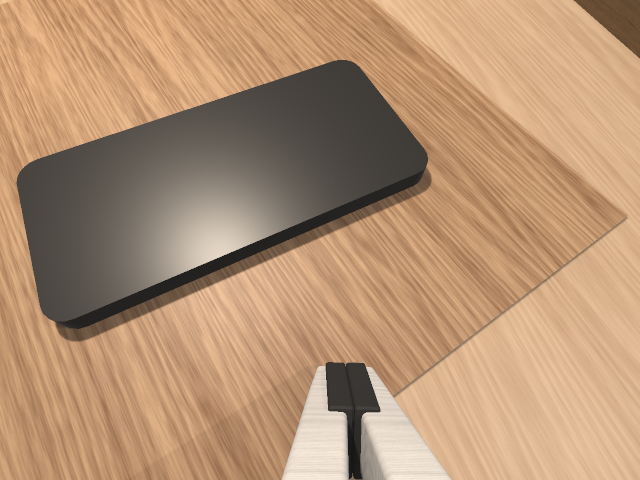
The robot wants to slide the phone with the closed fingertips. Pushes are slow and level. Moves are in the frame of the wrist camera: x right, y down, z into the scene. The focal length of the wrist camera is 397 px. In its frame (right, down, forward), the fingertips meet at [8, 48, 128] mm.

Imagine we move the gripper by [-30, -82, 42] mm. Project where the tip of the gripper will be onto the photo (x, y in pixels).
[267, 161]

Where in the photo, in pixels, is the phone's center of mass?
[230, 172]

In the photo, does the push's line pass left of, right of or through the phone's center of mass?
Right of it

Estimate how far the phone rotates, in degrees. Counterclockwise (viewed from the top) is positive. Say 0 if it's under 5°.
21

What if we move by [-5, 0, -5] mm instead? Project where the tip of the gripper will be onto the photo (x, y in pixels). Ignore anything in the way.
[330, 396]

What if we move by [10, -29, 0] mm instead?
[377, 300]

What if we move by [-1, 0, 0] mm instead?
[342, 389]
